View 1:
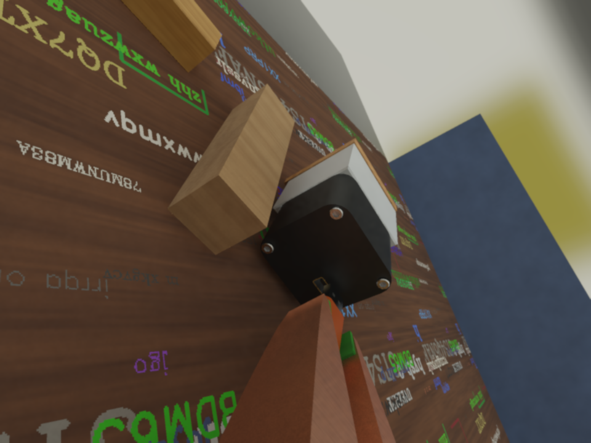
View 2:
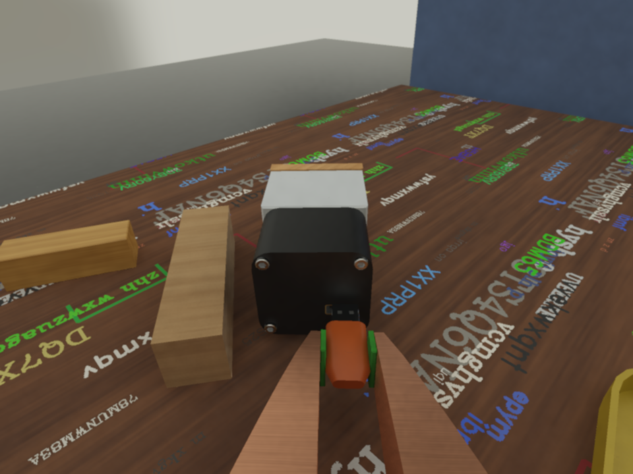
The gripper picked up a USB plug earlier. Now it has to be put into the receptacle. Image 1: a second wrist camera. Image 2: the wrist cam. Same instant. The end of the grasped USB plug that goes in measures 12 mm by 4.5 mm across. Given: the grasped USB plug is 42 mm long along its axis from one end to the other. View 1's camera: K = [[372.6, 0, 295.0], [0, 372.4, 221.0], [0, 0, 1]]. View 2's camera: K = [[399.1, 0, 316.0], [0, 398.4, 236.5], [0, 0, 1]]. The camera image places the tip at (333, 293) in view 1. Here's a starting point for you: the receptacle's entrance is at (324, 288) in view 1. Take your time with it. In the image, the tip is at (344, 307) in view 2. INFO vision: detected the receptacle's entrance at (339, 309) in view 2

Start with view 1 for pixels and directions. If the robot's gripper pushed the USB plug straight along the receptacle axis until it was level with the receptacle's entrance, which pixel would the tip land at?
(334, 289)
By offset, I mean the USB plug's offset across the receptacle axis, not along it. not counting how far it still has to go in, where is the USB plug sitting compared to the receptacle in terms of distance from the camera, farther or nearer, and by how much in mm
nearer, 1 mm
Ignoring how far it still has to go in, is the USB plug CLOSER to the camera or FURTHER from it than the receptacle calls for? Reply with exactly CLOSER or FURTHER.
CLOSER
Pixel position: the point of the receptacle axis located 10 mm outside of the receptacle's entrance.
(321, 301)
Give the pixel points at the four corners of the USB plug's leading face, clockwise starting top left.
(323, 285), (331, 282), (343, 300), (335, 303)
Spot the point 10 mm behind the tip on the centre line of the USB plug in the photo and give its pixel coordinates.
(331, 306)
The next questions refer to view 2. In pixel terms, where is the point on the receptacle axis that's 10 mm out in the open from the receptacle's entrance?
(339, 325)
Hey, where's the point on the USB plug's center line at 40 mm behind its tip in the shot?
(348, 381)
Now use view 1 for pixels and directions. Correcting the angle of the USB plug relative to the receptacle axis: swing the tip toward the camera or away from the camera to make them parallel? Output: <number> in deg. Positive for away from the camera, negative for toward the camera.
0
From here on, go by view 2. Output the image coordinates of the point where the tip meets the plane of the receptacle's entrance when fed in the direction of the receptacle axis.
(344, 302)
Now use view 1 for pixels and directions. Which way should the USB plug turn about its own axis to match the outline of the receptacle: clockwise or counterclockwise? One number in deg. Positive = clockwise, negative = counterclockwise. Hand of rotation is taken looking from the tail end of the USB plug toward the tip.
-2
